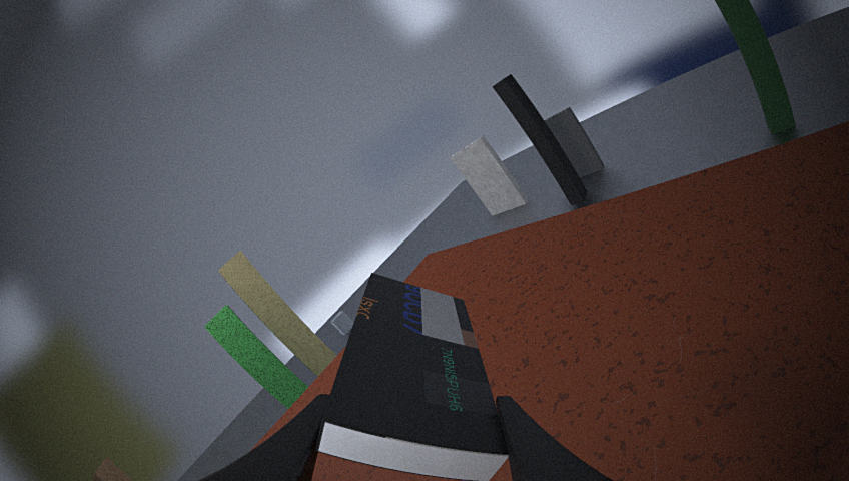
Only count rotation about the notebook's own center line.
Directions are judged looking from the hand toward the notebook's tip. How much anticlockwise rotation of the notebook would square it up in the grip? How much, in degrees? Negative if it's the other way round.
19
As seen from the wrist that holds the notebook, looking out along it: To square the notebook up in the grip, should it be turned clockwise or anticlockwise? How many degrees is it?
anticlockwise, 19 degrees
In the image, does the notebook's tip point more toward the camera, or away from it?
away
